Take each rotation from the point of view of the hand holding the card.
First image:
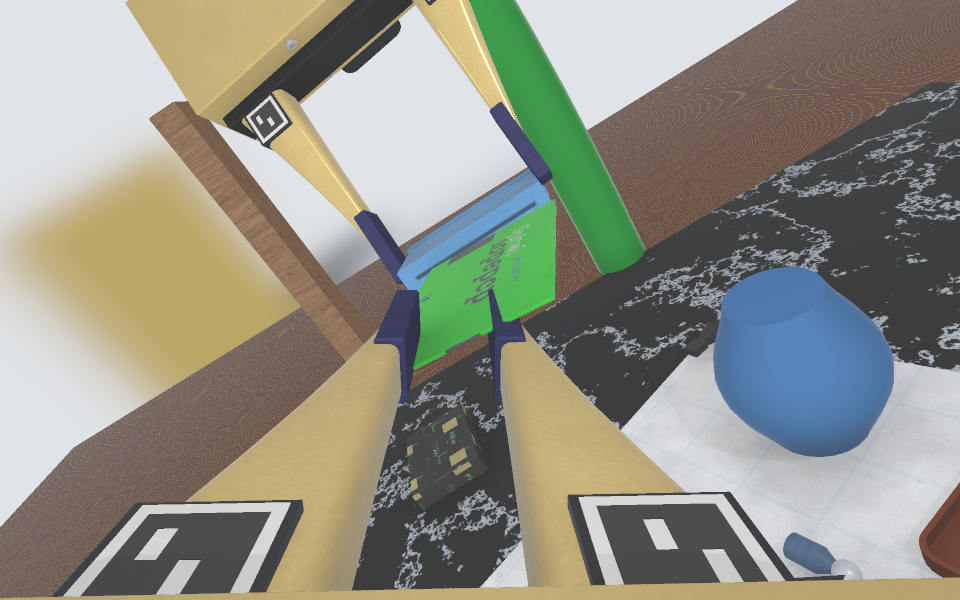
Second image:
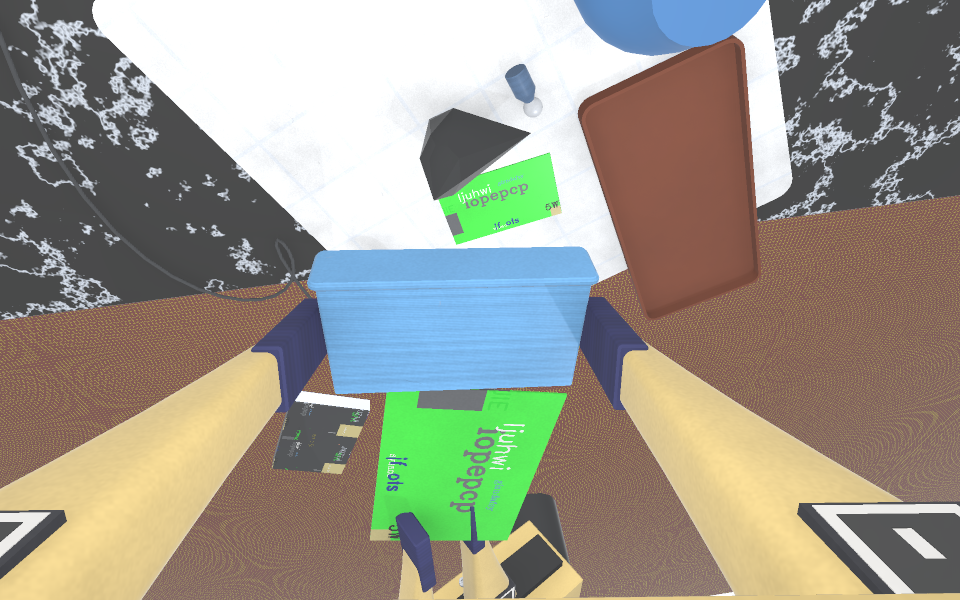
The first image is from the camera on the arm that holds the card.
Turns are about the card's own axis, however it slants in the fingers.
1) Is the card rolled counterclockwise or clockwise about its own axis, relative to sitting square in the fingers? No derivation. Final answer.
Counterclockwise
